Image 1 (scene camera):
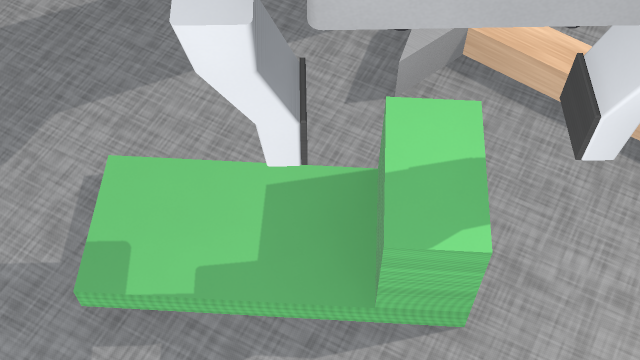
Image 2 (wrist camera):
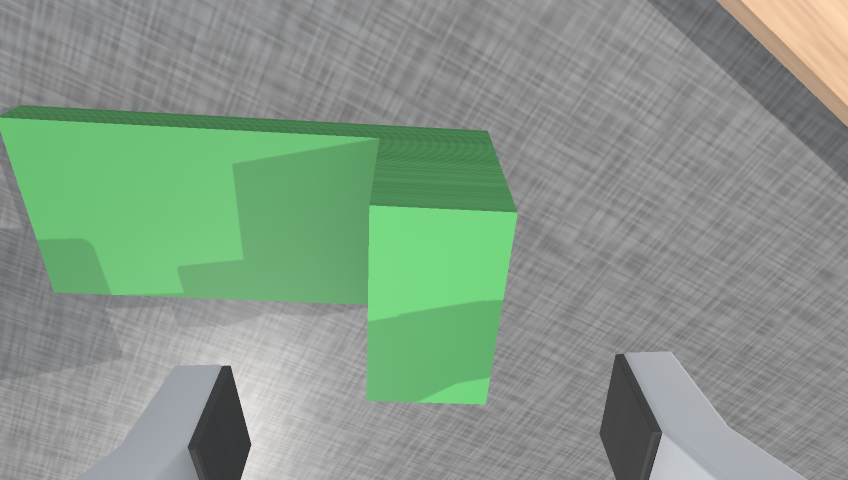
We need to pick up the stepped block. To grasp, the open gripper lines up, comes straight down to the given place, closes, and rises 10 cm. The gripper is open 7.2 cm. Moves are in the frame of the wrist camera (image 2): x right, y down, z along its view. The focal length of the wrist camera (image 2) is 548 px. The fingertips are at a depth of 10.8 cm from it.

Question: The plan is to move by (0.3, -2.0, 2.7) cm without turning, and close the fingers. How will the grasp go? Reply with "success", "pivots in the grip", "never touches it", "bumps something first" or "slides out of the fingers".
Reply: success

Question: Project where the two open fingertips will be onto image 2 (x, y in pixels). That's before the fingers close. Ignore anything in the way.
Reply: (290, 293) and (582, 285)

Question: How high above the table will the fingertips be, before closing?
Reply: 4.2 cm

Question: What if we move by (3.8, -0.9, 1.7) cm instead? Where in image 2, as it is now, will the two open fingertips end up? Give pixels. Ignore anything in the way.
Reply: (432, 346) and (747, 337)

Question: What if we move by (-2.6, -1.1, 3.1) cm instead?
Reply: (179, 327) and (464, 319)
